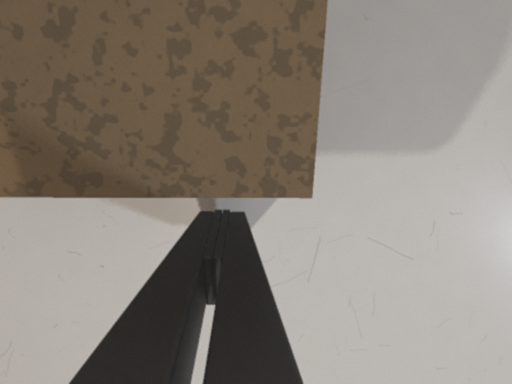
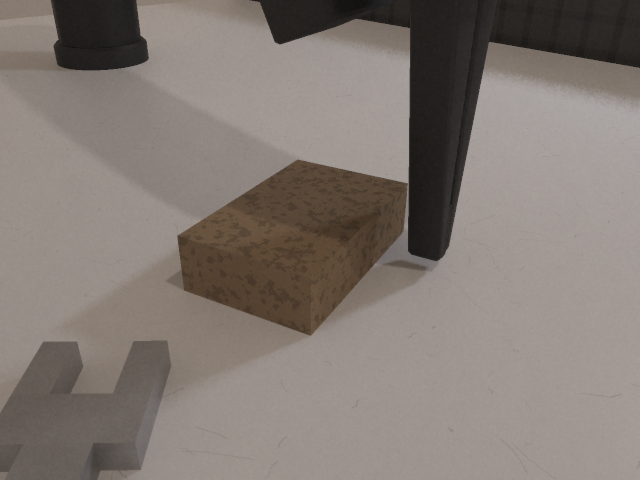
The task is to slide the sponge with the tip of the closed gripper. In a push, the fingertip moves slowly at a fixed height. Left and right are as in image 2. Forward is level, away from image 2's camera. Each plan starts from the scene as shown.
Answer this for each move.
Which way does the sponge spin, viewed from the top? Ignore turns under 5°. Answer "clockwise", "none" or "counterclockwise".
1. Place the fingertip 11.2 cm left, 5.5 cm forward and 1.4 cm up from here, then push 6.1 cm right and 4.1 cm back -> clockwise
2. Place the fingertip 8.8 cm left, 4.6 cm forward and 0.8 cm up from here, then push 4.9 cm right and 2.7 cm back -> clockwise
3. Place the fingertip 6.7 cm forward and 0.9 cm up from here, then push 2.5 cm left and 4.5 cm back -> clockwise
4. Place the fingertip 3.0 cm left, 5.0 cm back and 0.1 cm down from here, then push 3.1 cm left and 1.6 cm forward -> clockwise
